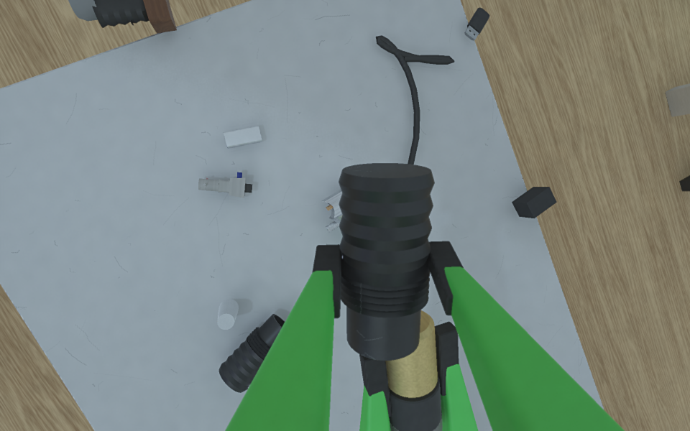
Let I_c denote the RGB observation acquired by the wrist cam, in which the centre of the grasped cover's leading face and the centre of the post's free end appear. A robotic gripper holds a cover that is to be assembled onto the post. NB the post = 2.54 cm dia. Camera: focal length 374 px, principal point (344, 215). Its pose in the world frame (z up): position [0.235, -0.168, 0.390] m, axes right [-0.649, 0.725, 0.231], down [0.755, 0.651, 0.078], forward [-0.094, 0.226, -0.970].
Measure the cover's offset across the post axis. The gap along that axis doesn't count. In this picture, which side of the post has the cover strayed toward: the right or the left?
It has strayed toward the left.

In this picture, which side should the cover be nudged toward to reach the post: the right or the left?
It should be nudged toward the right.

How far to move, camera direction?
13 mm away from the camera.

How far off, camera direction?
13 mm too close to the camera.

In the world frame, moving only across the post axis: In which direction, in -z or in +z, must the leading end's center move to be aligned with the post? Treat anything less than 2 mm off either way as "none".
-z

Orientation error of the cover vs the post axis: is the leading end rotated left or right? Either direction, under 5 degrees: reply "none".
Left

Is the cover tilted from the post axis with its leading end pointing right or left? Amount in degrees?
Left, 6.7 degrees

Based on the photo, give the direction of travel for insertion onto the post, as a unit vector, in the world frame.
[0.58, 0.78, -0.24]

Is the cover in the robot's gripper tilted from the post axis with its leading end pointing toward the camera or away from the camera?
Toward

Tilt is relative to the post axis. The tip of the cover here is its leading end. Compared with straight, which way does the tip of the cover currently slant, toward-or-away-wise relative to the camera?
Toward the camera

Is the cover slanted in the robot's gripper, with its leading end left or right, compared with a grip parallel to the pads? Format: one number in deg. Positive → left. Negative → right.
+1.6

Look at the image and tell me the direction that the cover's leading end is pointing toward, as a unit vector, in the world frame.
[0.69, 0.70, -0.20]
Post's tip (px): (406, 320)
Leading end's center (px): (382, 337)
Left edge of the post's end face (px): (382, 322)
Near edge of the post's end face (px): (408, 336)
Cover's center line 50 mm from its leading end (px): (385, 226)
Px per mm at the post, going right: 2.2
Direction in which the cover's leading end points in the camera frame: [0.01, 0.96, 0.29]
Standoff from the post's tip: 2 mm
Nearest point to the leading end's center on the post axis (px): (405, 316)
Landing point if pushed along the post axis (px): (383, 341)
